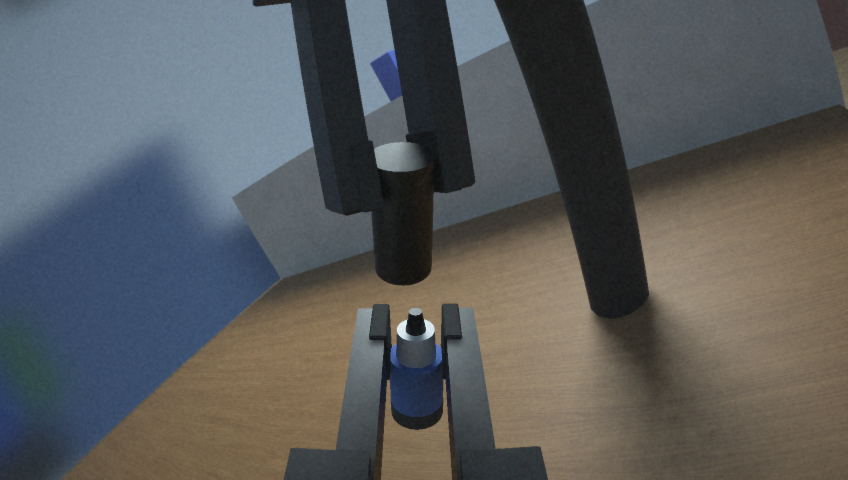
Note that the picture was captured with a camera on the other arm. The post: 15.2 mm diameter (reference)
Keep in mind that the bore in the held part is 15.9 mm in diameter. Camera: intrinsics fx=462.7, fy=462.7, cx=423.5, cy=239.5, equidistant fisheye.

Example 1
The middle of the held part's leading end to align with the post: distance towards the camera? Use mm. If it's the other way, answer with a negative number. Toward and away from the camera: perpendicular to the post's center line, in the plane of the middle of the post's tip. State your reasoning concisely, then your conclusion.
Leading end at [403, 267], post at [415, 311]
Gap along the axis ≈ 16.8 mm
Pushed straight on, it lands at [404, 308]
Its miss has a component of 3.6 px away from the camera
Scale that way ≈ 1.63 px/mm
Offset = 3.6 / 1.63 = 2.2 mm
So: +2.2
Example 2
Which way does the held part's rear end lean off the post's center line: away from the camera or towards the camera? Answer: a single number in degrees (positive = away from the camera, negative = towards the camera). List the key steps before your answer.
Leading end at [403, 267]
30 mm back along its center line: [401, 190]
If it were straight, that would be at [401, 183]
The difference has a component of 5.8 px towards the camera
At about 1.13 px/mm, that's 5.8 / 1.13 = 5.1 mm
Its rear end leans asin(5.1 / 30) = 10° that way, so its leading end points away from the camera
So: -10
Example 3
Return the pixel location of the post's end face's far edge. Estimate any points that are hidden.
[415, 307]
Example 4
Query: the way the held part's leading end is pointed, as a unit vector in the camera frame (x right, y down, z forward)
[-0.01, 0.80, 0.60]
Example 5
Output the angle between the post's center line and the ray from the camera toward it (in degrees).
54 degrees
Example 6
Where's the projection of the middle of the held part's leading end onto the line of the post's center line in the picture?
[414, 270]
